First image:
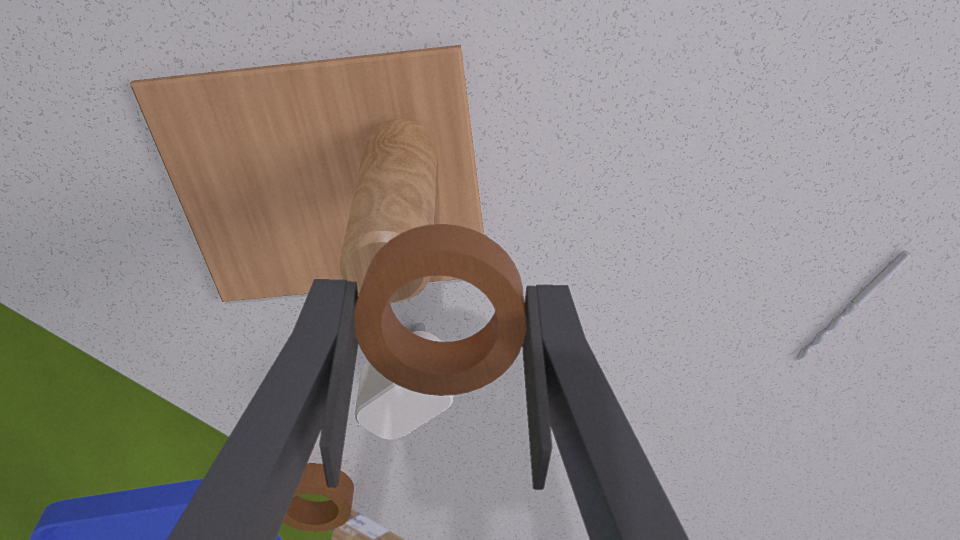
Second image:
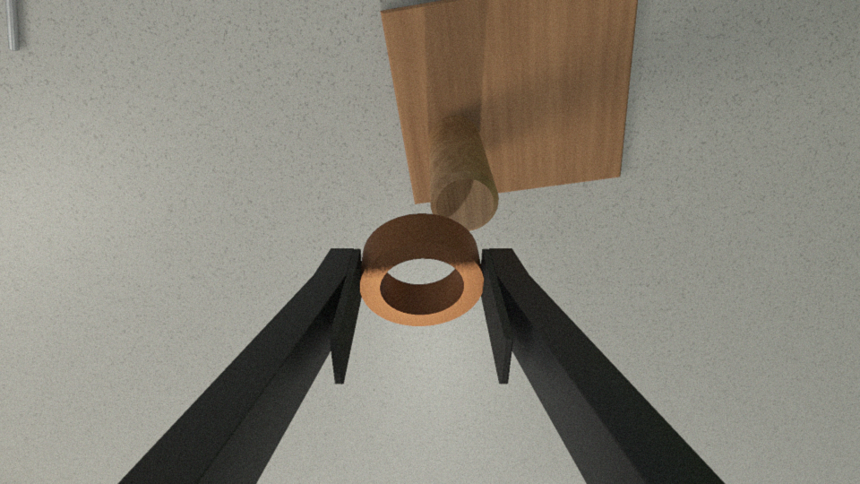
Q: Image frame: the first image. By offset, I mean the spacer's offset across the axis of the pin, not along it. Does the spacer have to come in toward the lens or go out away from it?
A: out

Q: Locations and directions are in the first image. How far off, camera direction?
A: 9.7 mm too close to the camera.

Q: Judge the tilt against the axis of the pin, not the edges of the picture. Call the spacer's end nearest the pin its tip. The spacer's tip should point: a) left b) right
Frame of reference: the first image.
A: a

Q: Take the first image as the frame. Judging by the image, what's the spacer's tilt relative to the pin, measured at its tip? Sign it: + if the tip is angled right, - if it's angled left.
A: 3°

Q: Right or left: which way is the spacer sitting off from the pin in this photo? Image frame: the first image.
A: right

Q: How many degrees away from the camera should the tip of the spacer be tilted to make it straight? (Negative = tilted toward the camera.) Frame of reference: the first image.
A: -10°

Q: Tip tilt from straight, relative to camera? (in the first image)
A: 10° away from the camera.
